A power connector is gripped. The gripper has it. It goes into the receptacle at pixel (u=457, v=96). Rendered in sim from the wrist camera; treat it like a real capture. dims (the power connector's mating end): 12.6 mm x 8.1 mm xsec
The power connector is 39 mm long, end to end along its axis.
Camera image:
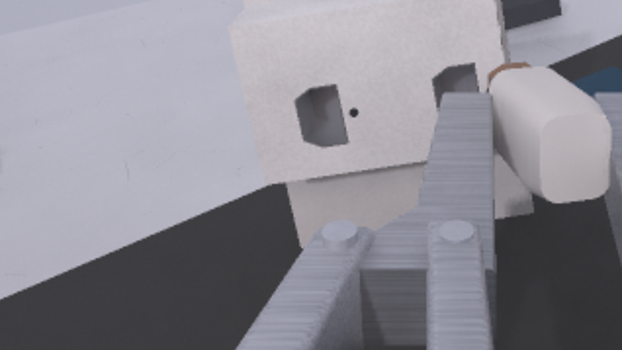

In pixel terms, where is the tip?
(506, 93)

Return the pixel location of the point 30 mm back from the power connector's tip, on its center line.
(556, 139)

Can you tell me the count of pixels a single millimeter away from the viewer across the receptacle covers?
4.3

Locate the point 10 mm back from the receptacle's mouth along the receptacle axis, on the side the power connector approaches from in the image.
(456, 115)

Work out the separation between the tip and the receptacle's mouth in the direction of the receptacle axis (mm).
7.5 mm

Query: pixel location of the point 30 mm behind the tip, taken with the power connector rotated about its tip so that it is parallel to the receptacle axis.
(514, 163)

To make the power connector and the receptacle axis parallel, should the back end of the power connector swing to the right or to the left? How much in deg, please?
Left, 14°

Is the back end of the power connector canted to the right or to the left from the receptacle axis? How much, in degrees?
Right, 14°

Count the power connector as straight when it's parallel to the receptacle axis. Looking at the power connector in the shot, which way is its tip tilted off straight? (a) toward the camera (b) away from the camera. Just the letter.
b

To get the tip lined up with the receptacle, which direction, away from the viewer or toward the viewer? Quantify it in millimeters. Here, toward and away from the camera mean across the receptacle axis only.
Away, 3.5 mm

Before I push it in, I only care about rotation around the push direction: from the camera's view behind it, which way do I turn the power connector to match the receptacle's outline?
Counterclockwise
